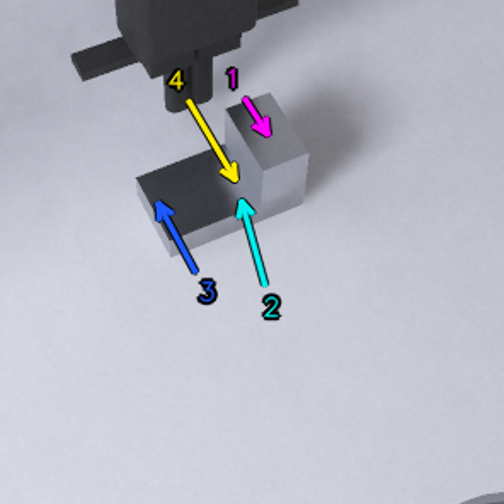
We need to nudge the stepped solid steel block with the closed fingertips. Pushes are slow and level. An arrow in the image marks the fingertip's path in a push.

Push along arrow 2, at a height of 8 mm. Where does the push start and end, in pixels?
From (264, 284) to (241, 201)

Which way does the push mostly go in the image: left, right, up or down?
up

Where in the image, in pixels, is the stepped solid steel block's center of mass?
(237, 174)

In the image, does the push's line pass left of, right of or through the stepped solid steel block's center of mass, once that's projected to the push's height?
Through it

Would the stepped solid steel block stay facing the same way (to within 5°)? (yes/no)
yes
